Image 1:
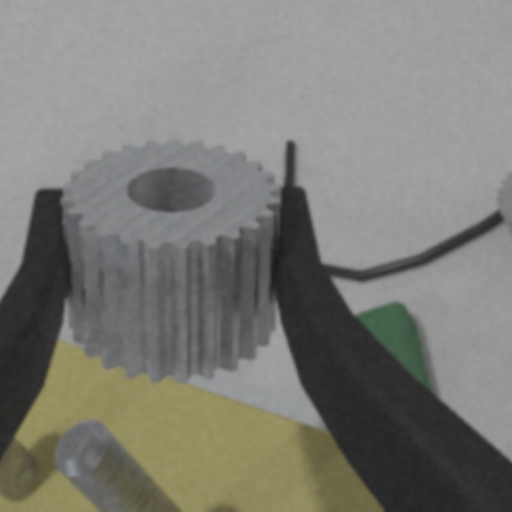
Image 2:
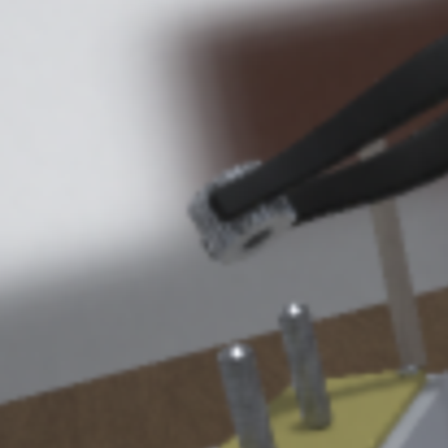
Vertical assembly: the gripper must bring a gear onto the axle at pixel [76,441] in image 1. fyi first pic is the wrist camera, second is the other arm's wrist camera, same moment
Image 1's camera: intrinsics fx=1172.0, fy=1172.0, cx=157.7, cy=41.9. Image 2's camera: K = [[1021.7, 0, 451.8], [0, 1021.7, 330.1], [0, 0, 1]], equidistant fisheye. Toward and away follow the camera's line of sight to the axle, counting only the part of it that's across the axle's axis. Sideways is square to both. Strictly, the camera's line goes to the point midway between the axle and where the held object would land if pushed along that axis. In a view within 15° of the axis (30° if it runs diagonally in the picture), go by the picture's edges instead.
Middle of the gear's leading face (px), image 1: (172, 316)
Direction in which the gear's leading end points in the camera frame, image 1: [0.01, 0.92, 0.38]
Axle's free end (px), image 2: (291, 305)
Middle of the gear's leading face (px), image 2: (257, 239)
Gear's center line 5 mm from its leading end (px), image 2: (248, 225)
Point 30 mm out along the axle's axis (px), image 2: (267, 193)
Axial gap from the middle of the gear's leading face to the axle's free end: 17 mm
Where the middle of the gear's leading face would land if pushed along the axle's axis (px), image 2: (269, 296)
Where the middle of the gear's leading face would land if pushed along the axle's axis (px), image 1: (229, 389)
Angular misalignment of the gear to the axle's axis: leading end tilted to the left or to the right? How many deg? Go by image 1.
30 degrees left
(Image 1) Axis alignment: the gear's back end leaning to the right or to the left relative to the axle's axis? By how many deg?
30 degrees right
